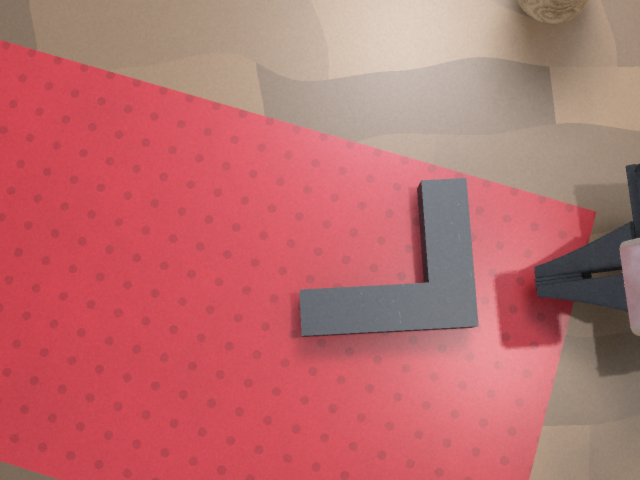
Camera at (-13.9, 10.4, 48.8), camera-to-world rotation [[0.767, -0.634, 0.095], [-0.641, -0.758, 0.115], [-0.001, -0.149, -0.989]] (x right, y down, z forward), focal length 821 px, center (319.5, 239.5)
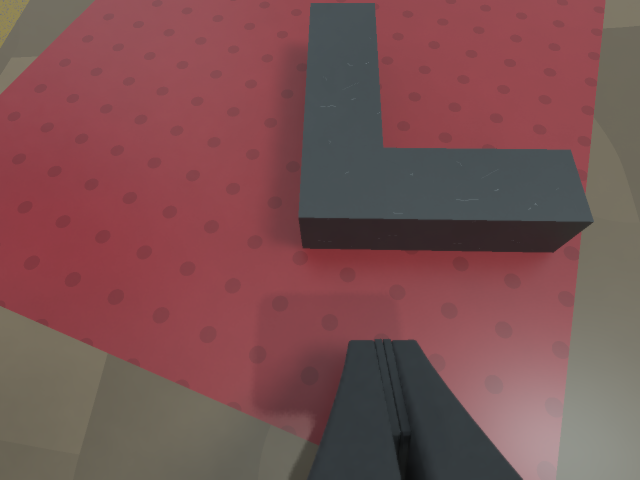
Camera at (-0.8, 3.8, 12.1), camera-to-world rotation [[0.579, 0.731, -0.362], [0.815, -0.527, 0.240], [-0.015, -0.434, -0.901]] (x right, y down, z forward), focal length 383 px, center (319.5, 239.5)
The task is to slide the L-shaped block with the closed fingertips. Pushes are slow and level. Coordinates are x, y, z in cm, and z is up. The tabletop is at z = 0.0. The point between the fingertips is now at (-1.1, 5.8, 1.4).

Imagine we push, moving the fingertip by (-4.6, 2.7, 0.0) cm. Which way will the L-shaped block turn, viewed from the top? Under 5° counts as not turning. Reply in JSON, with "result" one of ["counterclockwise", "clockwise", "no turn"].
{"result": "clockwise"}

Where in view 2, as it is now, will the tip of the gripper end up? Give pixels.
(354, 194)

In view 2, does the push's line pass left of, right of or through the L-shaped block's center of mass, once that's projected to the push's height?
Left of it

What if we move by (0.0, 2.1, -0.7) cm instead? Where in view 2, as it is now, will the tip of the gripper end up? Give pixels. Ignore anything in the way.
(432, 323)
